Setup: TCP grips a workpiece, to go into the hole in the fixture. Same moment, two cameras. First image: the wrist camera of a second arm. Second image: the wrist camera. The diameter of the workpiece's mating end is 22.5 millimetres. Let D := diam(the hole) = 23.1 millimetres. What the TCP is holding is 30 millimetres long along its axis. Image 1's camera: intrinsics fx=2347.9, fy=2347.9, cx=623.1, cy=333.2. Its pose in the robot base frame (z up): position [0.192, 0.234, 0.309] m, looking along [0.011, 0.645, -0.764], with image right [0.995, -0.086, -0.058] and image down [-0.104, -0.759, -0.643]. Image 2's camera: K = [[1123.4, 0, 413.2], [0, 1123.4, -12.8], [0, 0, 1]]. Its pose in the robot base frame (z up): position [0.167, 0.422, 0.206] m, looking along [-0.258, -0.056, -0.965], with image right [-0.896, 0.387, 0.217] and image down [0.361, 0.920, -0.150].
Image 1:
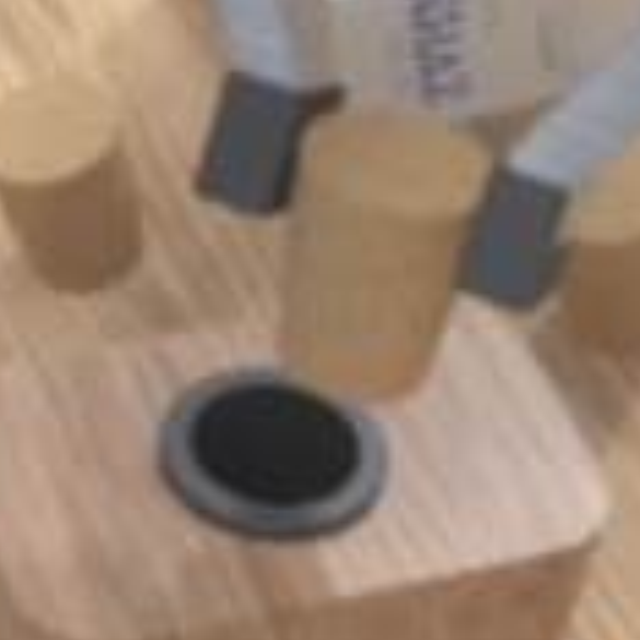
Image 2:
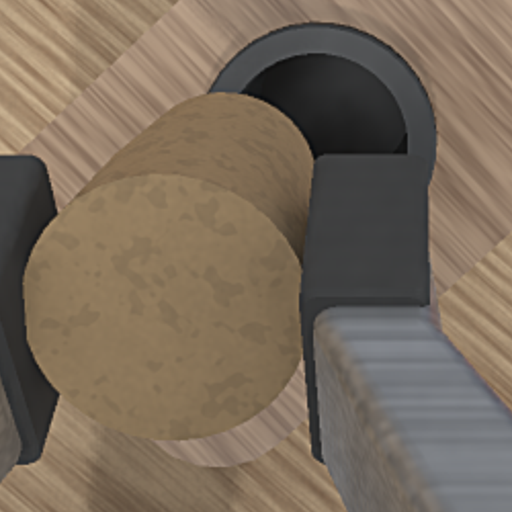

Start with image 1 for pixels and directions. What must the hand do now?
Tilt the workpiece's rear end 8° to the near side, pivoting on its leading end. Shift the workpiece 7.5 mm left and 2.3 mm to the far side. Then push it straight in.
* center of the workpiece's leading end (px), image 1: (352, 357)
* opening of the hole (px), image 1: (275, 443)
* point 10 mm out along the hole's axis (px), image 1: (285, 390)
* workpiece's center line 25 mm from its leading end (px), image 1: (391, 192)
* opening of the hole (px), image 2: (316, 144)
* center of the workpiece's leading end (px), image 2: (226, 179)
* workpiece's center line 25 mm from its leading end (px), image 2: (177, 285)
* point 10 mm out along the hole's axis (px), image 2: (307, 161)
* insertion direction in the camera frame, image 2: [0.01, -0.07, 1.00]
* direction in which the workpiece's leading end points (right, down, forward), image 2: [0.00, -0.20, 0.98]
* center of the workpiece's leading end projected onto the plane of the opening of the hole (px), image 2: (254, 141)
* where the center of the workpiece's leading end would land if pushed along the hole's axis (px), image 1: (329, 466)
